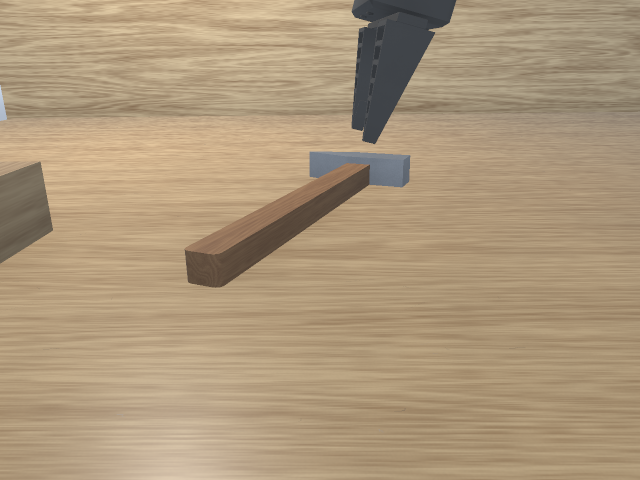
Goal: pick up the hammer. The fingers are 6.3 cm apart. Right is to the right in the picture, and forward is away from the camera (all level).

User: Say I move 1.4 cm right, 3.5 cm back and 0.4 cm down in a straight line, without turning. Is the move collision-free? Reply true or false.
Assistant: true
